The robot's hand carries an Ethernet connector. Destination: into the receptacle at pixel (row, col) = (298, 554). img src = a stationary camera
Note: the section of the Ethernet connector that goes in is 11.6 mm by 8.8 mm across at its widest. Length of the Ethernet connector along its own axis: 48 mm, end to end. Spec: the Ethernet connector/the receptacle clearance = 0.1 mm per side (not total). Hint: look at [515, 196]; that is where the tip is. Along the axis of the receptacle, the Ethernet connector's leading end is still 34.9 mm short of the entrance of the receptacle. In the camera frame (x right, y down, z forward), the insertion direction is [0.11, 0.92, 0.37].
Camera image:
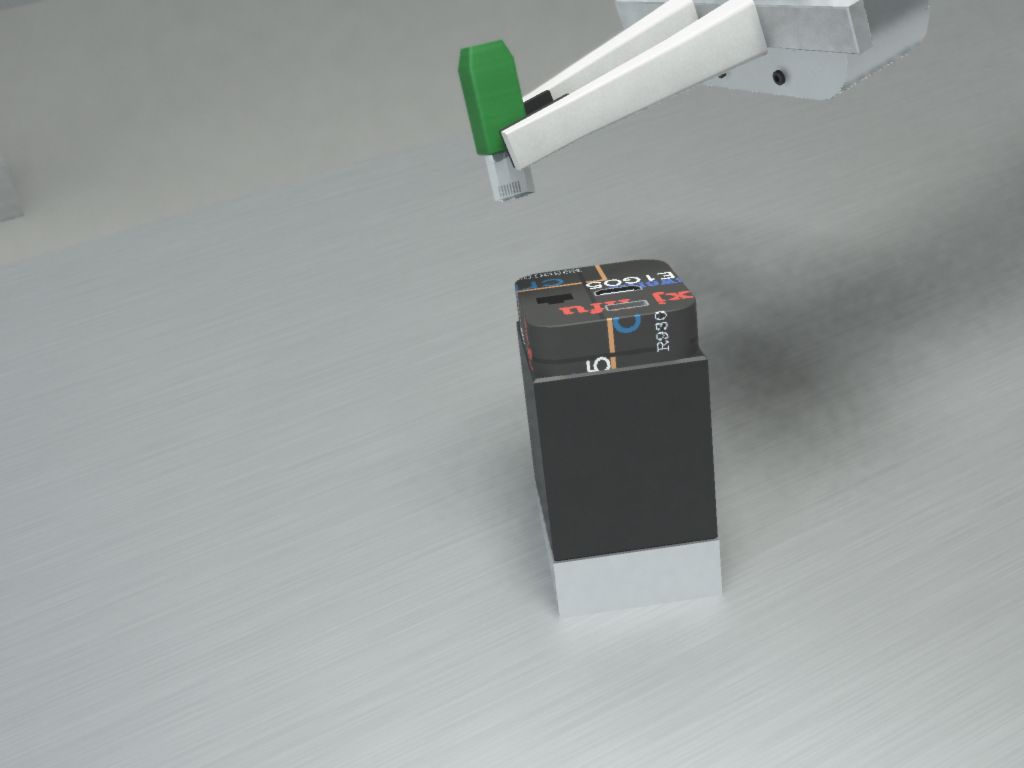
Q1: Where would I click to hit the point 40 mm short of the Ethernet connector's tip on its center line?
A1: [486, 69]

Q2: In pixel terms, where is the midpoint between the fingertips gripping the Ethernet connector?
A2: [497, 147]

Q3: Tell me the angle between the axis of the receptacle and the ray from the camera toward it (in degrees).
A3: 73°

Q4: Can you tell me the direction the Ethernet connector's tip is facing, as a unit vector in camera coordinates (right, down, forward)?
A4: [0.22, 0.93, 0.29]

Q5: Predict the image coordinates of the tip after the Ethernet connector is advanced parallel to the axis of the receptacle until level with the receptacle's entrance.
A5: [527, 300]

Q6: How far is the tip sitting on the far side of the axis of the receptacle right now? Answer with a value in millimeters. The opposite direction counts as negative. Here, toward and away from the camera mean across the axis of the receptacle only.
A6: 1.3

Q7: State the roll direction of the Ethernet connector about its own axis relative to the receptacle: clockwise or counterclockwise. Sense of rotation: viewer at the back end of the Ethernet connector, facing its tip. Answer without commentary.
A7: counterclockwise

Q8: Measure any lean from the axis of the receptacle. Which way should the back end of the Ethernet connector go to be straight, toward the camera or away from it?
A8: Toward the camera, by 4°.

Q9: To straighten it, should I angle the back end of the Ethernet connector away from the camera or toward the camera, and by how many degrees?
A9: Toward the camera, 4 degrees

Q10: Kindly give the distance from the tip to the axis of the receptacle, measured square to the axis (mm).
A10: 9.1 mm
